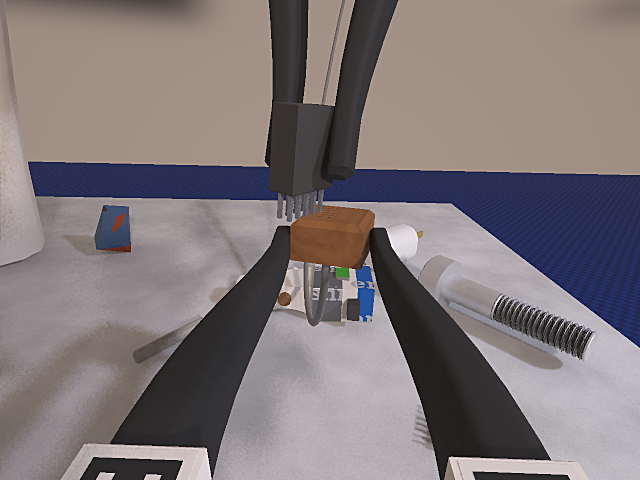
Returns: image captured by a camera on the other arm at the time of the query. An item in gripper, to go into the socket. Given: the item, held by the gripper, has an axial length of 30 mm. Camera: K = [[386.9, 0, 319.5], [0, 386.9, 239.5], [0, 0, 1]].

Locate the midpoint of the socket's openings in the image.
(328, 212)
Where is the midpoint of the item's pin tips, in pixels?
(300, 214)
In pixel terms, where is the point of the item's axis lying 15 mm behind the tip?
(304, 162)
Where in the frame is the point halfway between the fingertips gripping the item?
(308, 175)
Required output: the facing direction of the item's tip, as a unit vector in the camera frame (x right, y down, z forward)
[-0.09, 0.93, 0.36]
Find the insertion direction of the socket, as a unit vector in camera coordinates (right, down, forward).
[-0.03, 0.95, 0.32]
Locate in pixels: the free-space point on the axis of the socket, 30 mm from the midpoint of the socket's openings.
(331, 133)
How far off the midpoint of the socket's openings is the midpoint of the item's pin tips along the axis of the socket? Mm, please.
9.4 mm
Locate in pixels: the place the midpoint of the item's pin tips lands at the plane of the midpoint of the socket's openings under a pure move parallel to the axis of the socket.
(299, 245)
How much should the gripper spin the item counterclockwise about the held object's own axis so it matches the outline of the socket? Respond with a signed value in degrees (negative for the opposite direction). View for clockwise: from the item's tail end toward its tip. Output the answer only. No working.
19
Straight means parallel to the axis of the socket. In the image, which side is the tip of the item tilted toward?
Left
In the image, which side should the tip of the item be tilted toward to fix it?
Right
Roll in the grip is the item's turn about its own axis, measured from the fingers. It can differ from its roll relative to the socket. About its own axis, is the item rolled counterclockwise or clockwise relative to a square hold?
Clockwise
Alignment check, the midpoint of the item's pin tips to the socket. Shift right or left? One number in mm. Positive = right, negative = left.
9.4
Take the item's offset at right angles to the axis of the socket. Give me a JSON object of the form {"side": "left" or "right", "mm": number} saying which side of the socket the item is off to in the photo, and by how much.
{"side": "left", "mm": 9.4}
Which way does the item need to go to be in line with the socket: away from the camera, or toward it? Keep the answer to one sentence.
It needs to go away from the camera.
